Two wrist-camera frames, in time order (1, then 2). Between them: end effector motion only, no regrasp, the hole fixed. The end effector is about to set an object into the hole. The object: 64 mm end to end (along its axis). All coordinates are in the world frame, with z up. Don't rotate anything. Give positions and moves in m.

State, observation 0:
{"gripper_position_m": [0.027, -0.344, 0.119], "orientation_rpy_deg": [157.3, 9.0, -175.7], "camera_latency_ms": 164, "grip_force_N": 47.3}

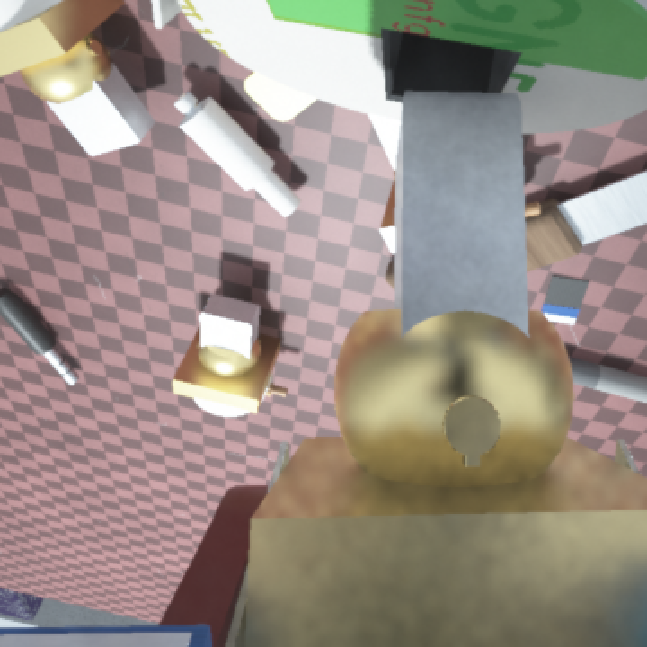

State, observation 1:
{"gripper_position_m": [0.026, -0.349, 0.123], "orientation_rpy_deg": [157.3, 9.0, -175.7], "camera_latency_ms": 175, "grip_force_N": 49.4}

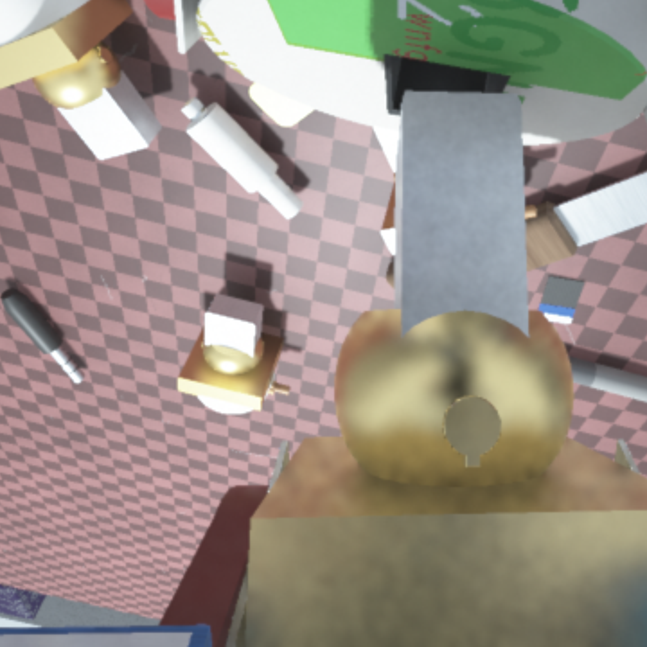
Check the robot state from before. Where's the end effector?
[0.026, -0.349, 0.123]
